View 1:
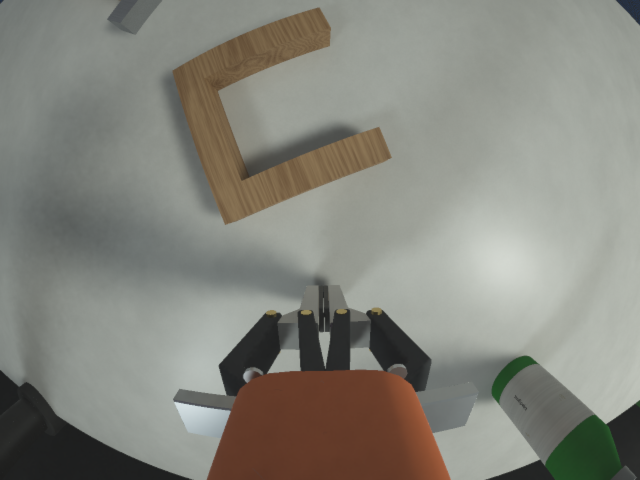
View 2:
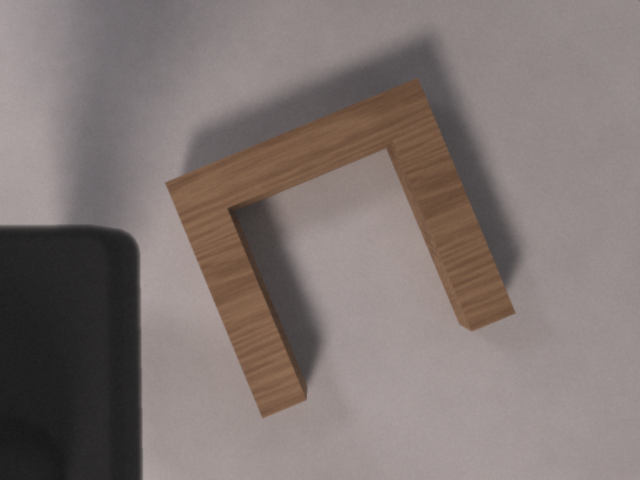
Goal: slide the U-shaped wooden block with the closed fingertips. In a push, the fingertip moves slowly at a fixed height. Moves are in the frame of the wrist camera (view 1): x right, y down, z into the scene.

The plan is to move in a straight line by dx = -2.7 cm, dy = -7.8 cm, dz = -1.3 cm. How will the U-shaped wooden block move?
It slides along with almost no turn.
